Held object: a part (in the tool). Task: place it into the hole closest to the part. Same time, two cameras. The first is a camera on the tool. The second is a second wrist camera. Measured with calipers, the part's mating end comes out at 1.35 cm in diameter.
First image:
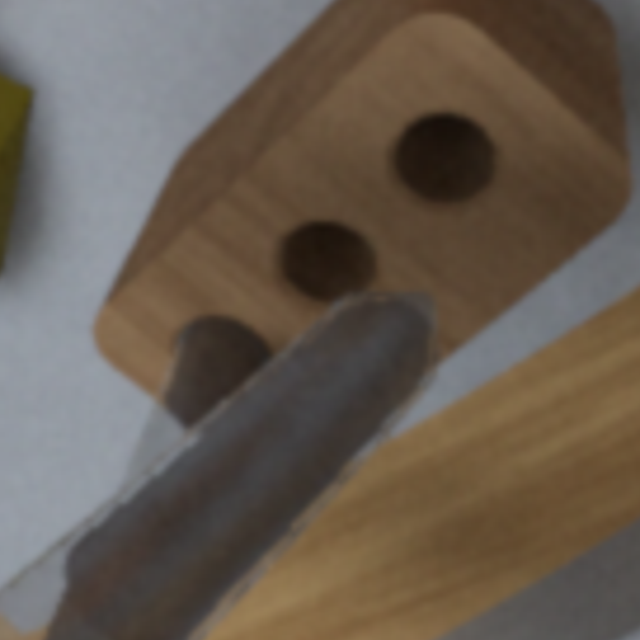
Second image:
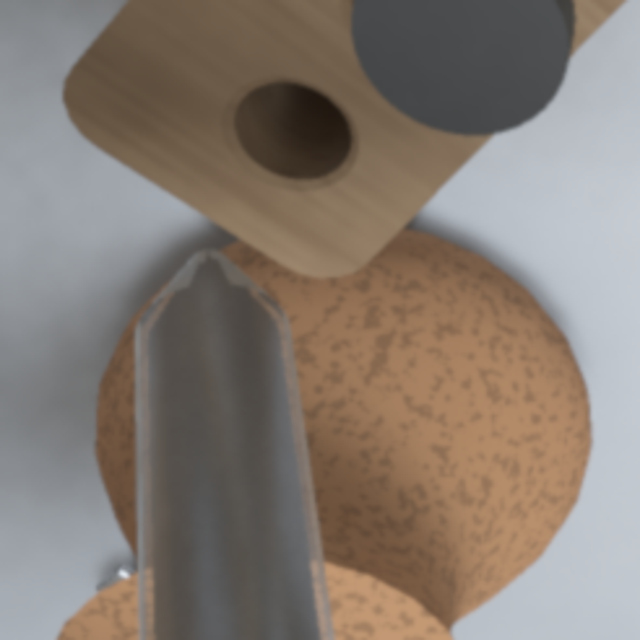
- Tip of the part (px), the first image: (422, 305)
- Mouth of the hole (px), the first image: (444, 162)
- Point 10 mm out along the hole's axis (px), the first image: (439, 200)
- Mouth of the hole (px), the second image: (291, 135)
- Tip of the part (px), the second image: (209, 262)
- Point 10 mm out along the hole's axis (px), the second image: (270, 167)
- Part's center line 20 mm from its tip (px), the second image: (219, 386)
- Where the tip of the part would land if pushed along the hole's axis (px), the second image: (292, 135)
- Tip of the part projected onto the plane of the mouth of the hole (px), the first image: (444, 162)
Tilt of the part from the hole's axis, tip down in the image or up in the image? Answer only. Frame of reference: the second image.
Up
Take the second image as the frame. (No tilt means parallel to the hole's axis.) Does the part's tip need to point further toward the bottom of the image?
Yes
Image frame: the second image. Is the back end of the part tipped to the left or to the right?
right
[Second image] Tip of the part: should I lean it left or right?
Right.
